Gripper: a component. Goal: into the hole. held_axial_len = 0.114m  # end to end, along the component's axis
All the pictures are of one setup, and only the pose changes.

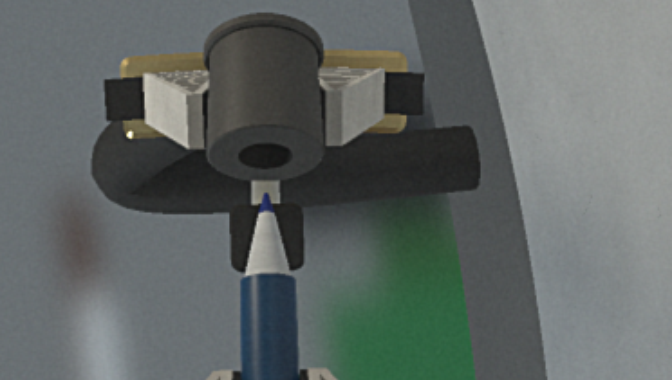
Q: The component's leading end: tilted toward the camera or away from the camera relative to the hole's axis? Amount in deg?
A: 0 degrees

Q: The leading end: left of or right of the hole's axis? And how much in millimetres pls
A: 0.0 mm

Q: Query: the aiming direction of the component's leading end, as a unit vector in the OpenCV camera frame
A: [-0.03, -0.97, 0.25]

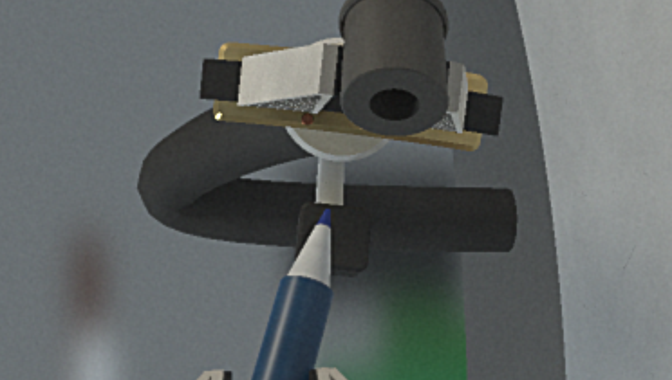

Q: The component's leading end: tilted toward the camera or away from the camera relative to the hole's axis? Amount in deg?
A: Away, 2 degrees

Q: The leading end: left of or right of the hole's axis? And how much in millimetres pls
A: Left, 13.6 mm

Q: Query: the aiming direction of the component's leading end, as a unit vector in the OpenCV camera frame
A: [0.26, -0.90, 0.35]

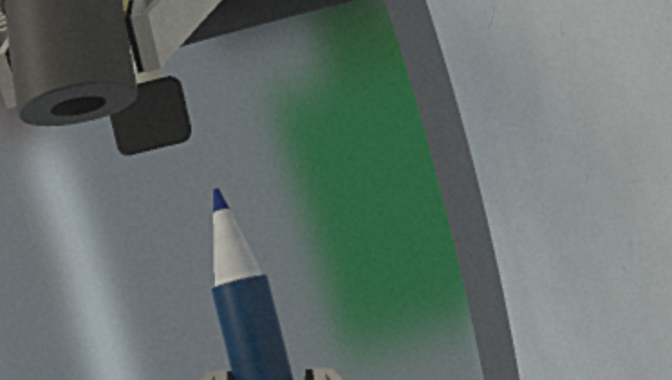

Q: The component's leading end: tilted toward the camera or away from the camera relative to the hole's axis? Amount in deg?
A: Away, 7 degrees

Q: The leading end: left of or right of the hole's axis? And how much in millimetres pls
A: Right, 23.5 mm

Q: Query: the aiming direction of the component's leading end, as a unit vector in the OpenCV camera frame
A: [-0.24, -0.97, 0.06]

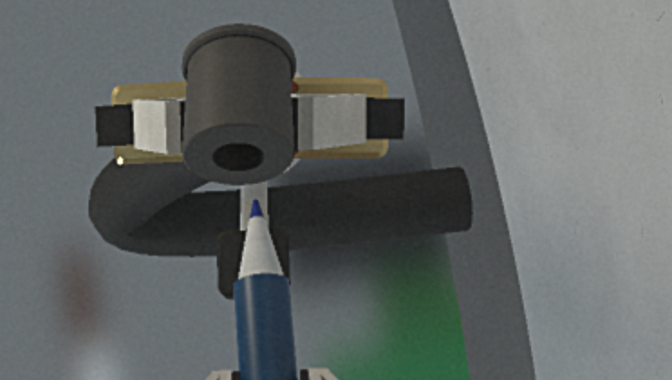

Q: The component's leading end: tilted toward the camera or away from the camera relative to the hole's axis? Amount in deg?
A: Toward, 1 degree

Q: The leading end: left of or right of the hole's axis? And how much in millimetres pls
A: Right, 3.6 mm

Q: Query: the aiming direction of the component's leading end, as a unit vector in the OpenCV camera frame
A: [-0.08, -0.94, 0.32]

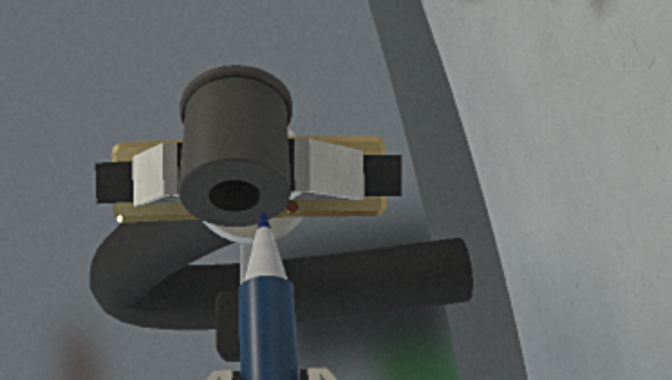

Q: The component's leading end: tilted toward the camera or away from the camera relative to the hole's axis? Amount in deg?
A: 0 degrees

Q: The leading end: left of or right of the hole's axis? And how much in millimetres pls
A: Right, 6.3 mm

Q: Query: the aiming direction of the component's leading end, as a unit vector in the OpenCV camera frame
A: [-0.04, -0.89, 0.45]

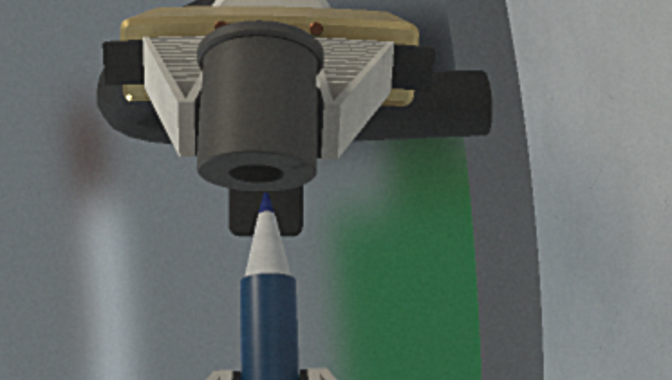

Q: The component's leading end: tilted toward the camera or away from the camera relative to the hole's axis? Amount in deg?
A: Away, 8 degrees

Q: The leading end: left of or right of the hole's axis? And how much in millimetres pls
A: Right, 2.0 mm

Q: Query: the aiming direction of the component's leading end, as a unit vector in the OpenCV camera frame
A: [-0.03, -0.97, 0.25]

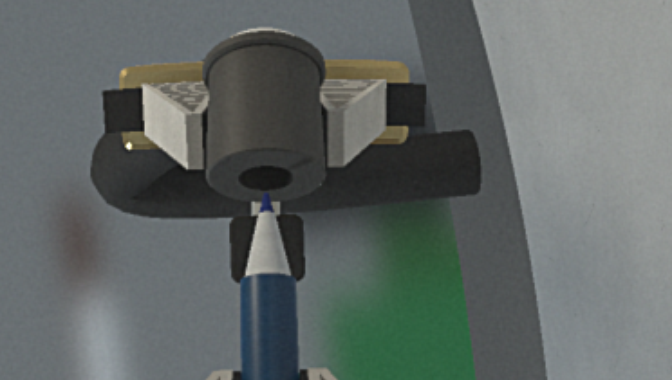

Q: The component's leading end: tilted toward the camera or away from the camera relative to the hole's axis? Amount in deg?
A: 0 degrees

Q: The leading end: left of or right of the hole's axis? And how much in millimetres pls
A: 0.0 mm

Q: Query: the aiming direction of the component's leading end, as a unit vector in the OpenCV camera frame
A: [-0.03, -0.97, 0.25]

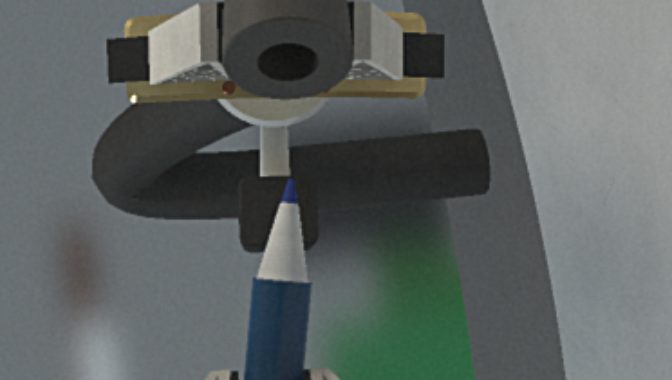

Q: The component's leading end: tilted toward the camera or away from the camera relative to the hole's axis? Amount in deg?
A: Toward, 20 degrees

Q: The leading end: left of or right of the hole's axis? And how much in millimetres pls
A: Left, 0.3 mm

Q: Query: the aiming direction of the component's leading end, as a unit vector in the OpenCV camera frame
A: [0.09, -0.99, -0.06]
